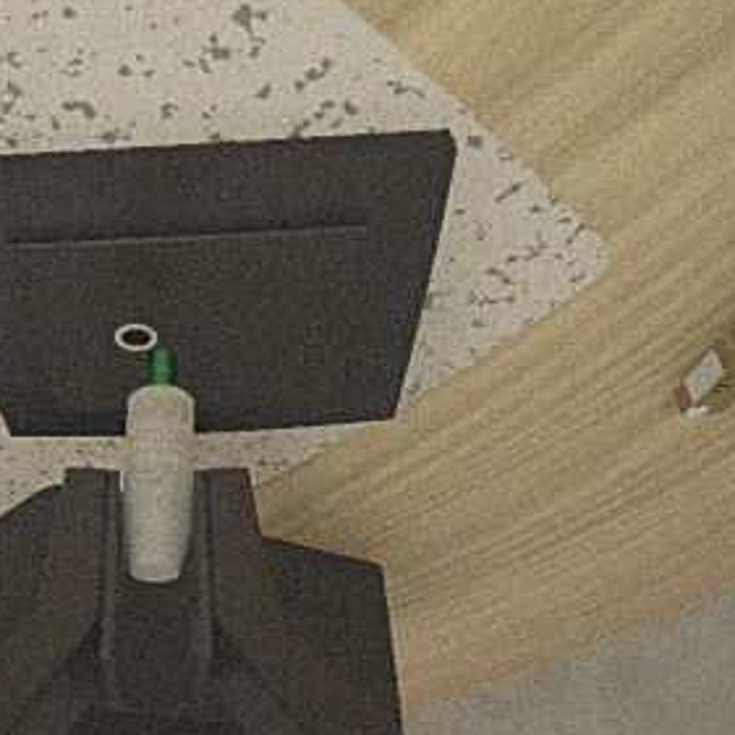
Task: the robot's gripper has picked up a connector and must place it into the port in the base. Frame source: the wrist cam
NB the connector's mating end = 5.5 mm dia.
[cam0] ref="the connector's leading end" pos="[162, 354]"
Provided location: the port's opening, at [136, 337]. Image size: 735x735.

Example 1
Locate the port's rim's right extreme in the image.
[151, 337]

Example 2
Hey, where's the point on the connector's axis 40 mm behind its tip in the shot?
[155, 550]

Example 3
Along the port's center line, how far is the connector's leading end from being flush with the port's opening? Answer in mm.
8 mm

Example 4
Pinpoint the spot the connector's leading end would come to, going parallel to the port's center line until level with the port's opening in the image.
[162, 321]

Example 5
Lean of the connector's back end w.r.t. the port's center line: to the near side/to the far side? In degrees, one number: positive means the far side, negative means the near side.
0

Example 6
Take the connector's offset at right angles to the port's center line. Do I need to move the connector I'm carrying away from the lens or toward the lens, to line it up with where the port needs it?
I need to move it away from the lens.

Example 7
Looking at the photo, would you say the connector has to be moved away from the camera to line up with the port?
Yes

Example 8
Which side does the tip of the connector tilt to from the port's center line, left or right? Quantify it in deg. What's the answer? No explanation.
Right, 1 degree

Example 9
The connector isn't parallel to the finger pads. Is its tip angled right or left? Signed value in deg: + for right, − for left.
2
